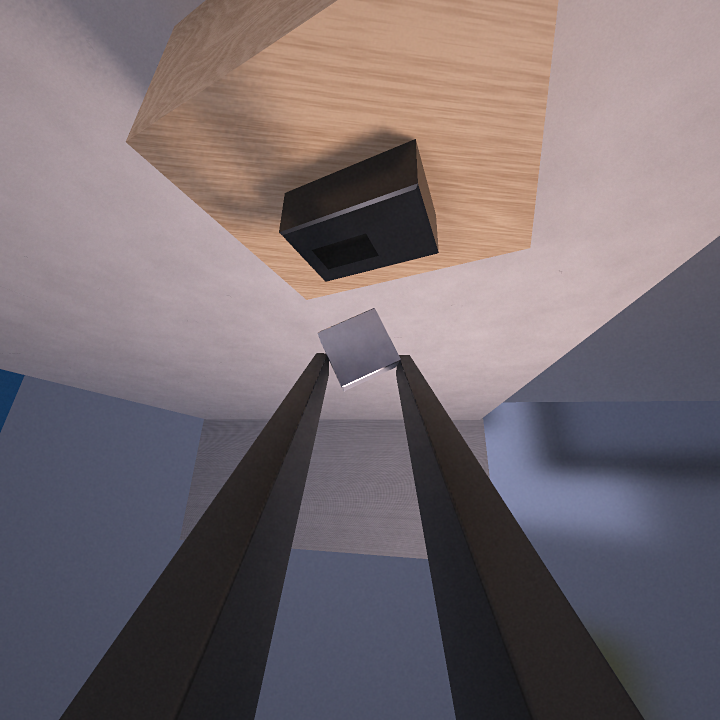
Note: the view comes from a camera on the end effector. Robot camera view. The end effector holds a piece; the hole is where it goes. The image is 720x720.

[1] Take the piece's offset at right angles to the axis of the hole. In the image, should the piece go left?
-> Yes
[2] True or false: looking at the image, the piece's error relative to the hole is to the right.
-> True
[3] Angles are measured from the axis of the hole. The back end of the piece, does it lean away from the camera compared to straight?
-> Yes
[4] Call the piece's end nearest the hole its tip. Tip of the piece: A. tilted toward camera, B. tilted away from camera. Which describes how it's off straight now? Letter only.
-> A
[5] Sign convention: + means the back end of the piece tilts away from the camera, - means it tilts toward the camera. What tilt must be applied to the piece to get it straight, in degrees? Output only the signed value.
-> -6
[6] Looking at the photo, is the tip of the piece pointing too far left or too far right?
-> It's pointing too far left.
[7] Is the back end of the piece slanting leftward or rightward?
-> It slants rightward.
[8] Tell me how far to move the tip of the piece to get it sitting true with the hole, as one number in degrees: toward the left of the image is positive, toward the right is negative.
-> -27°
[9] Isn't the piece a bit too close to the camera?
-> No
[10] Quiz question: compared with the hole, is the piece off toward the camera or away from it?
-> Away from it
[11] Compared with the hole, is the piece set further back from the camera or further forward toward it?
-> Further back
